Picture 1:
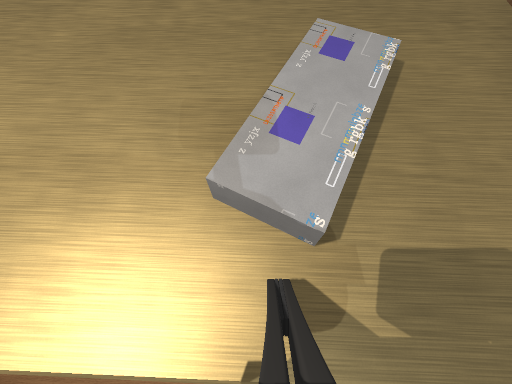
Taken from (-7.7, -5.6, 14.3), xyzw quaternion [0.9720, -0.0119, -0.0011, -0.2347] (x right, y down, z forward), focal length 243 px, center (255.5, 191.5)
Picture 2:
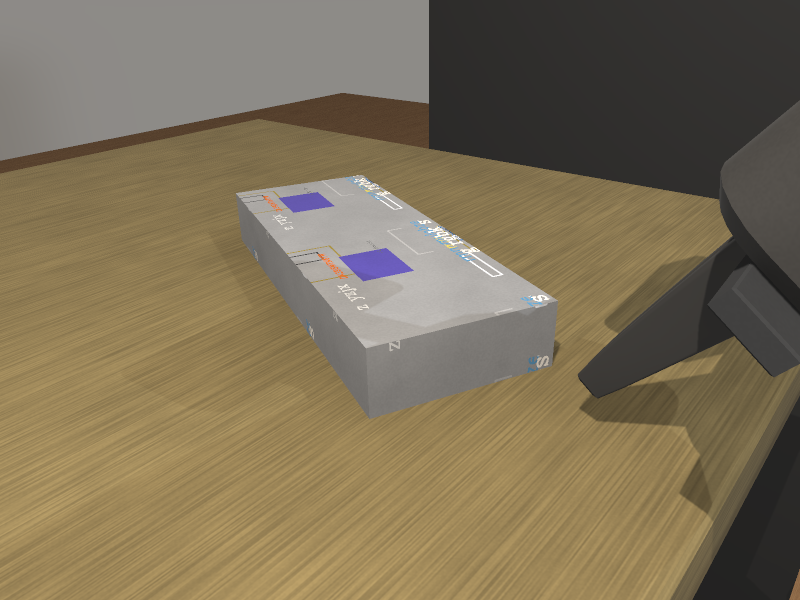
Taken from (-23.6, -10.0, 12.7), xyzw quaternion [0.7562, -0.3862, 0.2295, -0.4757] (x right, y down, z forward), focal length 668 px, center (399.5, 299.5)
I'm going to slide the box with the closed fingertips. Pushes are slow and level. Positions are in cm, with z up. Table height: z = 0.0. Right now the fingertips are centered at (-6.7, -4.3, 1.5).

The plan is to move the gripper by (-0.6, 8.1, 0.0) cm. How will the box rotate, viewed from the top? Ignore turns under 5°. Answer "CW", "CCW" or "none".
CW

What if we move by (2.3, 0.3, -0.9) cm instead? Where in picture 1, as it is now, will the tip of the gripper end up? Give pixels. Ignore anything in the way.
(319, 279)

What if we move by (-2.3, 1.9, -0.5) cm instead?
(234, 251)
